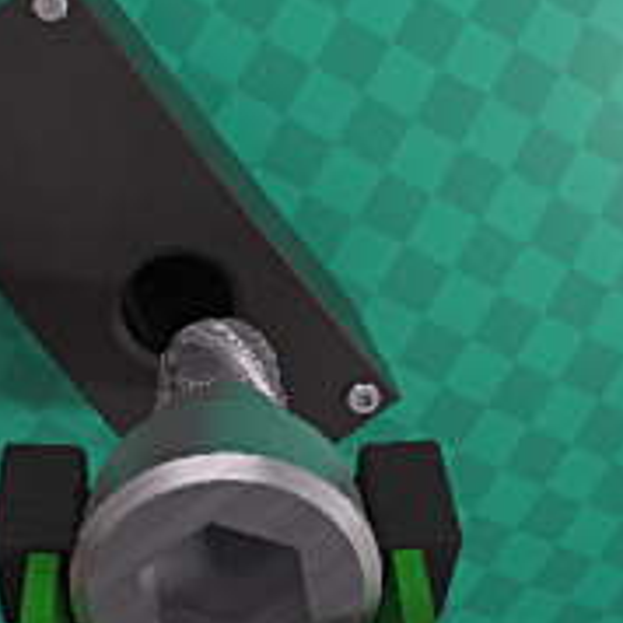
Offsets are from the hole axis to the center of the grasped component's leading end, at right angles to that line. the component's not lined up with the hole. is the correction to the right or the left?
to the left
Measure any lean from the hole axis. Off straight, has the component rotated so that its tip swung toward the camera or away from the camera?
Away from the camera
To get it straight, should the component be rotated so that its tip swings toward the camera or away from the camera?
Toward the camera
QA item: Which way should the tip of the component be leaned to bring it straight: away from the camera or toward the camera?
The tip should be leaned 3.4° toward the camera.
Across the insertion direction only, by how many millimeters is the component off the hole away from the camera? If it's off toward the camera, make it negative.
+7 mm
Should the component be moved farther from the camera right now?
No
